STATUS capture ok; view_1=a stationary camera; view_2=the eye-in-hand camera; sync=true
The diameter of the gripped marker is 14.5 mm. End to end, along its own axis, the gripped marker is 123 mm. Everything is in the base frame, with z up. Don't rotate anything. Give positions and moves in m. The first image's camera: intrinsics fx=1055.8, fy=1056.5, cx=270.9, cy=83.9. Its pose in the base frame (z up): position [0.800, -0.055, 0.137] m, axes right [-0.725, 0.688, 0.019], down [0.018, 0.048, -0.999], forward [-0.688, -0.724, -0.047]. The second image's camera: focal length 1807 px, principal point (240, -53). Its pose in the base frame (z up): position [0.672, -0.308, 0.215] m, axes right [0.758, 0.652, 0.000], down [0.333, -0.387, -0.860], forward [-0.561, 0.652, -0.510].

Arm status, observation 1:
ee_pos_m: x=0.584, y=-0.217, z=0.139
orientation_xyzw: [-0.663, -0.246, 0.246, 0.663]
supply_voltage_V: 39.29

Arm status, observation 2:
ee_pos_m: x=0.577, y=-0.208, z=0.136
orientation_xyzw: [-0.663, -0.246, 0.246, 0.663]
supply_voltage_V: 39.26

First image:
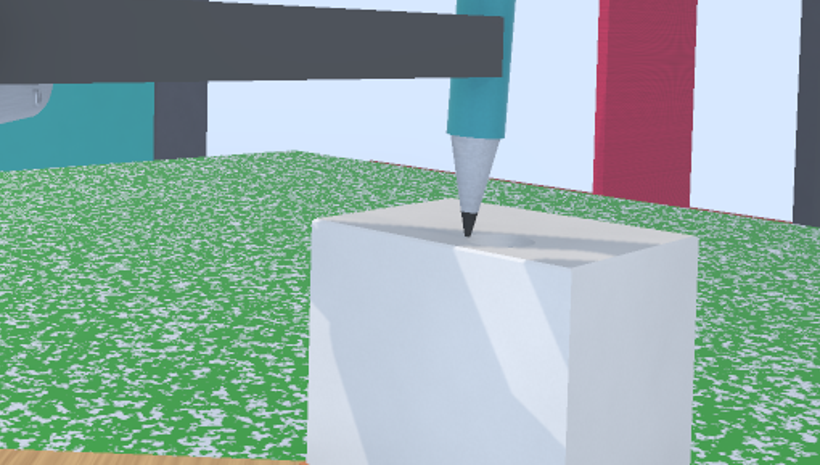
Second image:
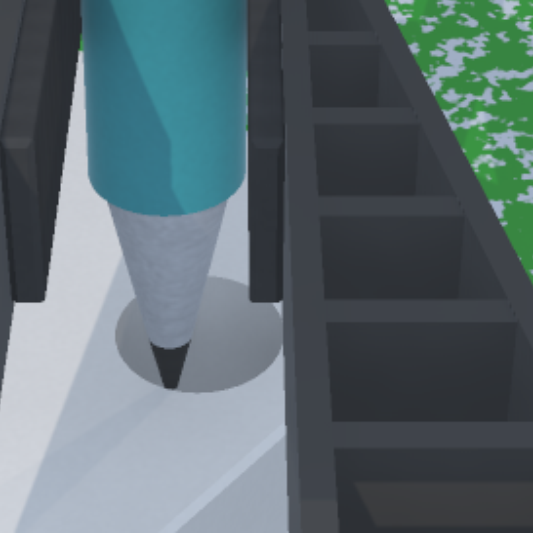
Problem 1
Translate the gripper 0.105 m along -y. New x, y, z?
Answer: x=0.577, y=-0.313, z=0.136
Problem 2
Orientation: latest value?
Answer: [-0.663, -0.246, 0.246, 0.663]
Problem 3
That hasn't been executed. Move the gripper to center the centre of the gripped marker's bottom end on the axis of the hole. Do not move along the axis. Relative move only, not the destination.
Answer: x=-0.003, y=0.008, z=0.000
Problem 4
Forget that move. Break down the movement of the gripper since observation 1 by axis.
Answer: x=-0.007, y=0.009, z=-0.003
